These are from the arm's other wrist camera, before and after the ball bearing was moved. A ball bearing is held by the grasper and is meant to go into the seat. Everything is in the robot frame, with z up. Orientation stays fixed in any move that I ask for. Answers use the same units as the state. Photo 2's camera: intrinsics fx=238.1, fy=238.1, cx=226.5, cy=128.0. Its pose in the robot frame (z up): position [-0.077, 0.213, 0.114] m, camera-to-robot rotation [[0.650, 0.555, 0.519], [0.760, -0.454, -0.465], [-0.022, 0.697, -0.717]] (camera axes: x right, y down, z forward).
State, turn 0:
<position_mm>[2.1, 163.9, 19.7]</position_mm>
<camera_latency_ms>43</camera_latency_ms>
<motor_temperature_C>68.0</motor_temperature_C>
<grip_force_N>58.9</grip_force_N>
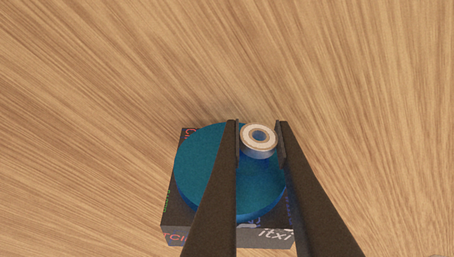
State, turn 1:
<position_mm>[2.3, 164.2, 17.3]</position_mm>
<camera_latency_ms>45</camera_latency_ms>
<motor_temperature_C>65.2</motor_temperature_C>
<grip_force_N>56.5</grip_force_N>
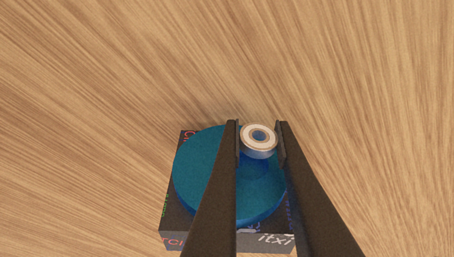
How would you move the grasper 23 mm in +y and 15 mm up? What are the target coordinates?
[2.3, 187.2, 32.3]
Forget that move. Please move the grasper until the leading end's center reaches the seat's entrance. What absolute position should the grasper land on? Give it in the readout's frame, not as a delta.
[8.3, 154.7, 22.6]
